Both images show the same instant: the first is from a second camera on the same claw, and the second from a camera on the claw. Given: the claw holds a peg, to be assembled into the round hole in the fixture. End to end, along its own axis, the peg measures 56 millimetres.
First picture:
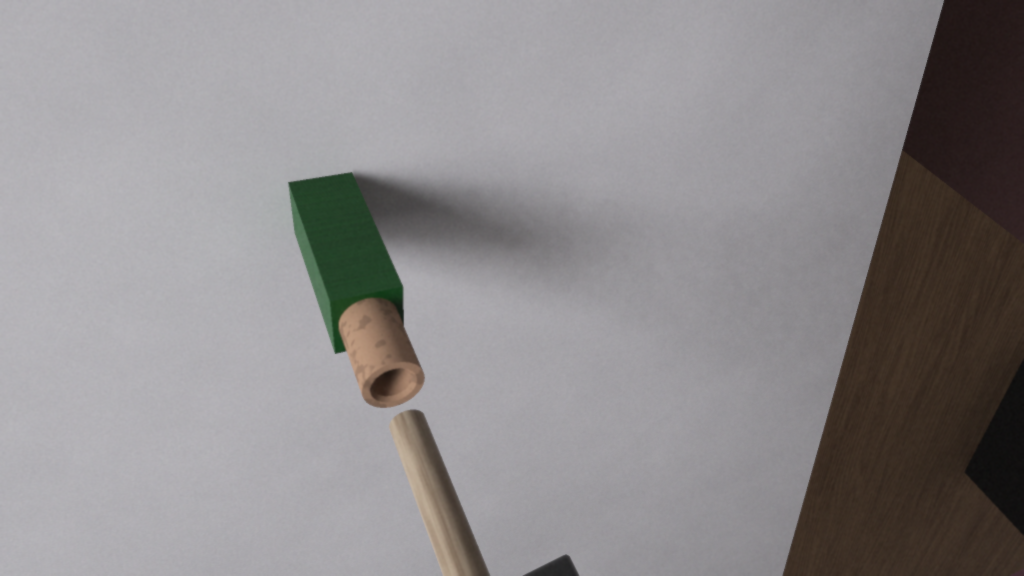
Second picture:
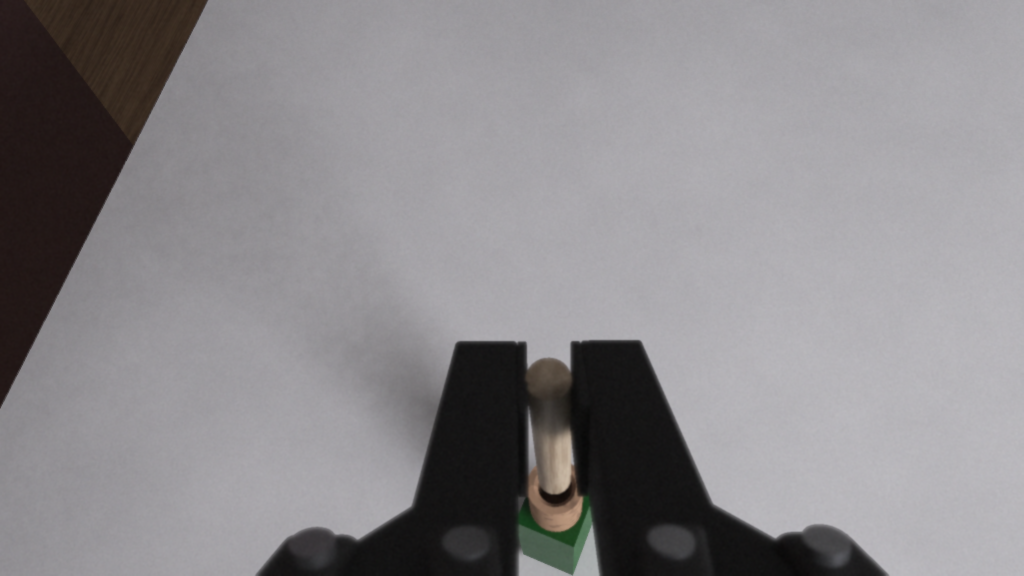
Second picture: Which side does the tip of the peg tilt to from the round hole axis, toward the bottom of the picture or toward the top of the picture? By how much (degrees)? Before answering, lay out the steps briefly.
Tip at (554, 477)
50 mm back along its center line: (549, 393)
If it were straight, that would be at (549, 391)
The difference has a component of 1.7 px toward the bottom of the picture
At about 6.31 px/mm, that's 1.7 / 6.31 = 0.3 mm
Its rear end leans asin(0.3 / 50) = 0° that way
=> 0°
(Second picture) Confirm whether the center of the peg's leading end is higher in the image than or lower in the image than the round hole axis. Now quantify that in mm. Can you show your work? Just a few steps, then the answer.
Tip at (554, 477), round hole at (554, 485)
Gap along the axis ≈ 9.7 mm
Pushed straight in, it lands at (555, 489)
Its miss has a component of 3.6 px toward the bottom of the picture
Scale that way ≈ 4.68 px/mm
Offset = 3.6 / 4.68 = 0.8 mm
=> 0.8 mm lower
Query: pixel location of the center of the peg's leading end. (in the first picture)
(407, 422)
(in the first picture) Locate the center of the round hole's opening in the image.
(393, 385)
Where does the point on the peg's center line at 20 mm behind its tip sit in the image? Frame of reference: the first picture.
(443, 514)
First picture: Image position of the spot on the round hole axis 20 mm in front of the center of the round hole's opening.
(426, 470)
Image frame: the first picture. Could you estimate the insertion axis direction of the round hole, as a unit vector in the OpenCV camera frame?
[-0.37, -0.64, 0.67]
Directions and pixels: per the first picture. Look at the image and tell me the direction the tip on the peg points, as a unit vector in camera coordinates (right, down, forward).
[-0.37, -0.63, 0.68]
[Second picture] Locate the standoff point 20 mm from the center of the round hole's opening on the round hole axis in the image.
(553, 460)
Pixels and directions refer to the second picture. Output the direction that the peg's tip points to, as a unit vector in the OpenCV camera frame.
[0.06, 0.45, 0.89]
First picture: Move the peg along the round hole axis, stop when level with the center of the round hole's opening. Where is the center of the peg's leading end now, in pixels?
(392, 383)
